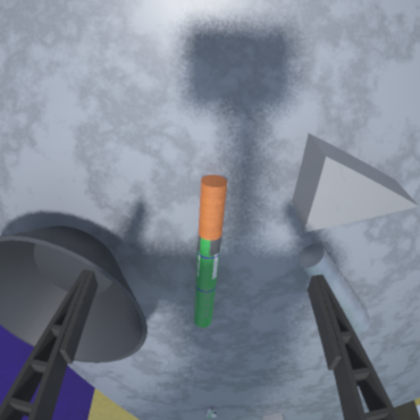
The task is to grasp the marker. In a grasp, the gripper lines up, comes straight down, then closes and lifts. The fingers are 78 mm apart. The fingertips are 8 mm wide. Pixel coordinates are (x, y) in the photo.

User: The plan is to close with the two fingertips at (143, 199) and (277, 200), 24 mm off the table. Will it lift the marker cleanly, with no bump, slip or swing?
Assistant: No
